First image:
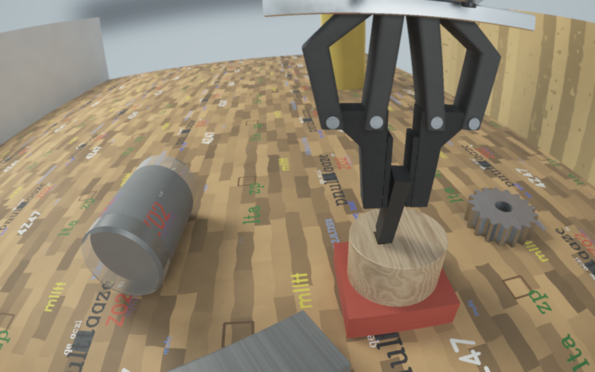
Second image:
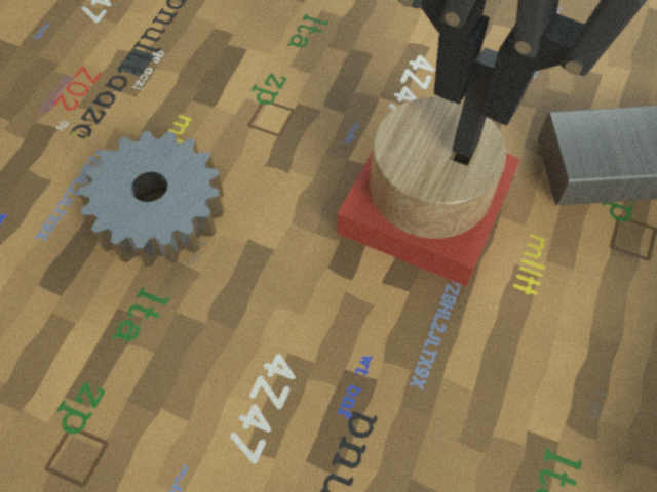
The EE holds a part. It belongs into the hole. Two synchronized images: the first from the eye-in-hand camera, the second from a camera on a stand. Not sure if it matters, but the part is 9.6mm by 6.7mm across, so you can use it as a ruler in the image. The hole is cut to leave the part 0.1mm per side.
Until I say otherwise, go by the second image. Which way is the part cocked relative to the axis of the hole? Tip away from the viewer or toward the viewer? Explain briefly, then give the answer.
Tip at (465, 146)
30 mm back along its center line: (484, 76)
If it were straight, that would be at (480, 90)
The difference has a component of 16.7 px away from the viewer
At about 2.33 px/mm, that's 16.7 / 2.33 = 7.2 mm
Its top leans asin(7.2 / 30) = 14° that way, so its tip points toward the viewer
Answer: Toward

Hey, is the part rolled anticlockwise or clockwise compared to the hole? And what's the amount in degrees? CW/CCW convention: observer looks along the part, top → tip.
Clockwise, 5 degrees

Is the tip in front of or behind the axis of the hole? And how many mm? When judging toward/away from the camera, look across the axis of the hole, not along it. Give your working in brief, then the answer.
The second image: tip at (465, 146), hole at (463, 152)
The first image: tip at (383, 234), hole at (382, 237)
Let g be the gap along the axis, d the offset away from the second image's camera, and s the offset to the right in the second image
s ≈ 0.1 mm
In the second image it looks 2.2 mm out along the axis: 0.61 g + 0.79 d = 2.2
In the first image it looks 1.3 mm out along the axis: 0.79 g - 0.55 d - 0.27 s = 1.3
Solving: g = 2.4 mm, d = 1.0 mm
Answer: Behind, 1.0 mm
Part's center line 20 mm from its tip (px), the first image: (392, 204)
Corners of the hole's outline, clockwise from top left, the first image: (373, 231), (387, 230), (392, 243), (377, 244)
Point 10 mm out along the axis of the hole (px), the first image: (384, 219)
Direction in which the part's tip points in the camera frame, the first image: [0.00, 0.73, 0.68]
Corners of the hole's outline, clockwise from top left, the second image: (459, 139), (477, 146), (467, 166), (449, 159)
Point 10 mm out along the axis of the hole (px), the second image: (468, 135)
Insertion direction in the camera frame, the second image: [0.00, 0.48, 0.87]
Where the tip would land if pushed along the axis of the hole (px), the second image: (464, 150)
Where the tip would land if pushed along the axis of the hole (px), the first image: (383, 238)

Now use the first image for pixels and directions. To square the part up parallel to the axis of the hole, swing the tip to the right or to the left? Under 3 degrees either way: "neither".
Right
